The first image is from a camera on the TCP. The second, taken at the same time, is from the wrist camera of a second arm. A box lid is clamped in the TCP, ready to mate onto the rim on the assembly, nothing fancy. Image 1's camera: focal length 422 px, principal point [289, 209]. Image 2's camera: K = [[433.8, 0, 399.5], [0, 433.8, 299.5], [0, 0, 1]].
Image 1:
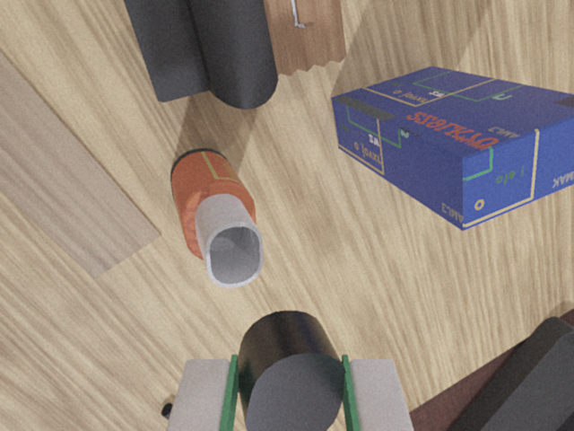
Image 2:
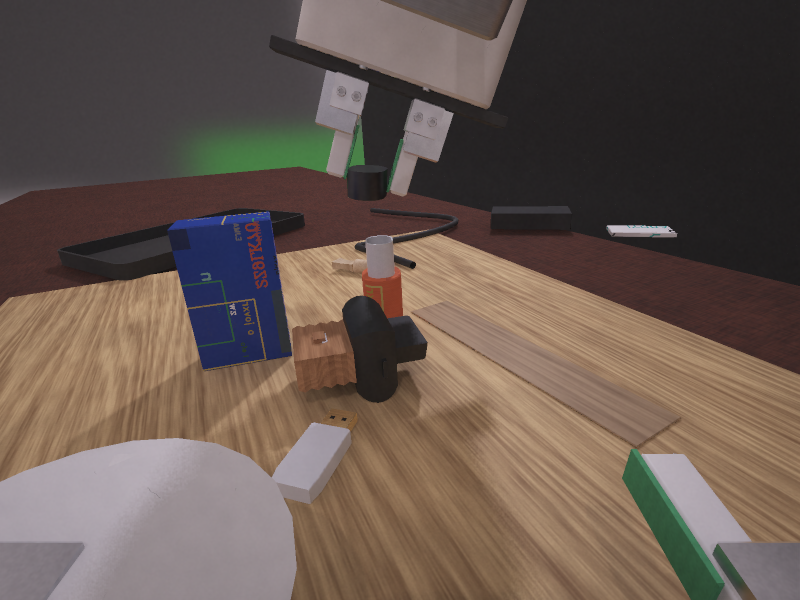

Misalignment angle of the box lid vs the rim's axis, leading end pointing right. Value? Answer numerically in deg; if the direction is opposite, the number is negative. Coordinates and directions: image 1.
+4
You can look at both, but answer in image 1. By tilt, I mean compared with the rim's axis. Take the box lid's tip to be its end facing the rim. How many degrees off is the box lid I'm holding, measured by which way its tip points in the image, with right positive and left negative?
4°
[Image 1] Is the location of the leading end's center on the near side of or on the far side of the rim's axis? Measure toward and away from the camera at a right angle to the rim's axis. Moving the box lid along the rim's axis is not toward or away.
far side
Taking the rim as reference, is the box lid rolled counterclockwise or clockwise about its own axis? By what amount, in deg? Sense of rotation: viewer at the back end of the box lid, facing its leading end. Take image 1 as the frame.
clockwise, 14°
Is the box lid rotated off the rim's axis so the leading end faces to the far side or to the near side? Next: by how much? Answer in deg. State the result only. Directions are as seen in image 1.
far side, 5°
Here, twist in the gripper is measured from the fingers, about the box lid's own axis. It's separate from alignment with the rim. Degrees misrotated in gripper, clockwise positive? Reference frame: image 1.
+13°
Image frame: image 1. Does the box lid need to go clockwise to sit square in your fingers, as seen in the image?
No
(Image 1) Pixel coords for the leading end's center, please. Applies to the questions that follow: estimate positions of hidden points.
[280, 354]
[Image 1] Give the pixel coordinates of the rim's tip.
[235, 256]
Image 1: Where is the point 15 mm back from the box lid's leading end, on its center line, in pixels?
[296, 400]
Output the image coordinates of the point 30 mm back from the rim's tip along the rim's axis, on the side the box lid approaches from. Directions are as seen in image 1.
[267, 326]
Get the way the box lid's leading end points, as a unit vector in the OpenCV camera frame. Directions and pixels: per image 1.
[-0.26, -0.37, 0.90]
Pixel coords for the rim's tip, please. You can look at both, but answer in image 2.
[379, 239]
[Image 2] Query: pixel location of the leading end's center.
[367, 195]
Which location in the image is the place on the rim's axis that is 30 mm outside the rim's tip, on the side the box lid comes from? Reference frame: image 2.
[375, 186]
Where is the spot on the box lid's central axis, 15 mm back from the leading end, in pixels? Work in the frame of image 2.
[367, 169]
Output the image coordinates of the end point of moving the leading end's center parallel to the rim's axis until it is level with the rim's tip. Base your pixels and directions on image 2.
[370, 233]
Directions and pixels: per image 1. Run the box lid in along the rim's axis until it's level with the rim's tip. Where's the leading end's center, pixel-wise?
[255, 300]
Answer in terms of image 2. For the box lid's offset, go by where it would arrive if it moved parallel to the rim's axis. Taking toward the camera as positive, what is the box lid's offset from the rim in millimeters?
-16 mm
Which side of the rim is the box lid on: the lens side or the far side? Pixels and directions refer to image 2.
the far side
